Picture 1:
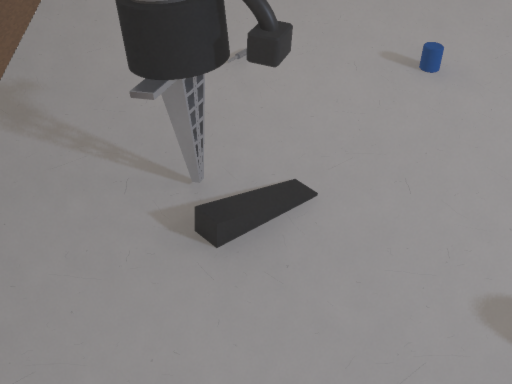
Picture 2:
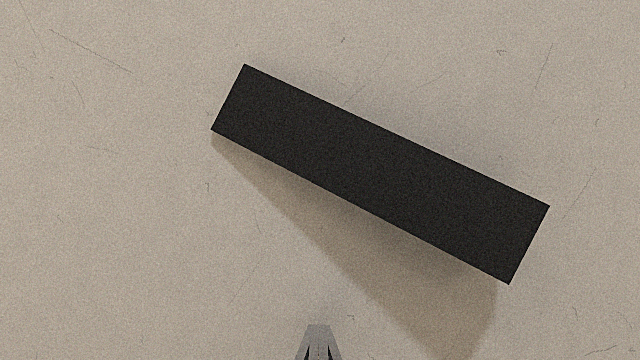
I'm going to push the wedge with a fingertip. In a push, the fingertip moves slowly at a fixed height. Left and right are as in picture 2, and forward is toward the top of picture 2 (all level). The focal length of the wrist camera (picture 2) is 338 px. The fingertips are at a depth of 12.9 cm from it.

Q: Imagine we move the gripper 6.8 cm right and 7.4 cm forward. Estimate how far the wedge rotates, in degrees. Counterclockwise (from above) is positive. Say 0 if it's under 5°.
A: 43

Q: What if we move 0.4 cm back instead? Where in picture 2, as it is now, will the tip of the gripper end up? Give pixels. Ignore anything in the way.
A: [318, 344]

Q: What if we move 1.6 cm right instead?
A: [362, 334]
